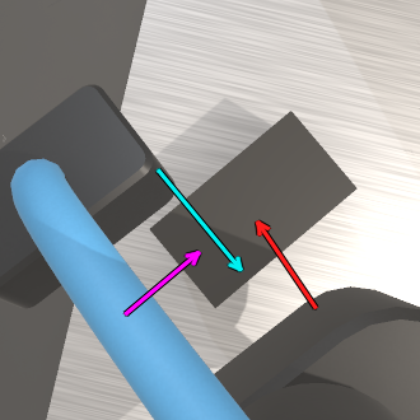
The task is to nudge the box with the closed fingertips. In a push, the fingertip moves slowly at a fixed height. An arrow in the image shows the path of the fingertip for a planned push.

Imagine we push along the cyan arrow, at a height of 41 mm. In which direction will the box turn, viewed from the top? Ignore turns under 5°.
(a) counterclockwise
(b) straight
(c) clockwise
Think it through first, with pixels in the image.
The push goes from [158, 170] to [240, 269].
In the image, it goes mostly down.
The center of mass is at [250, 210].
The push's line passes left of the center of mass.
Pushing down, left of the center of mass, turns it counterclockwise.
Answer: a
